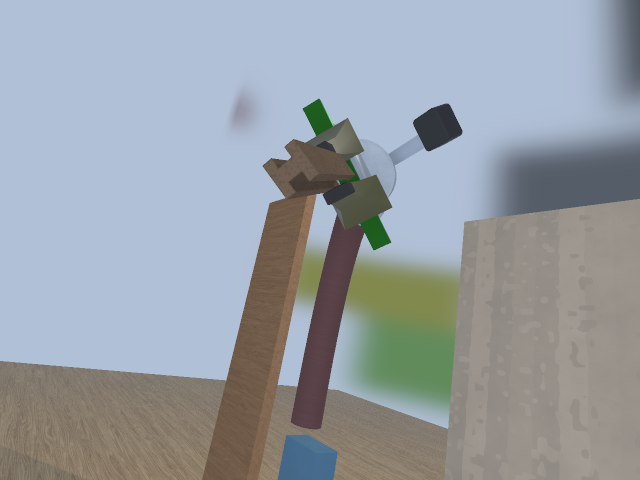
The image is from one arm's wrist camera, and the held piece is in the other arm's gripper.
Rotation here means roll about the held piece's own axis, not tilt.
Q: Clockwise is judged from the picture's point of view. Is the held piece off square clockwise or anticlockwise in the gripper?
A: anticlockwise
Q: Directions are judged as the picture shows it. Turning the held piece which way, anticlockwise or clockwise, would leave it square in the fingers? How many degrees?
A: 10° clockwise
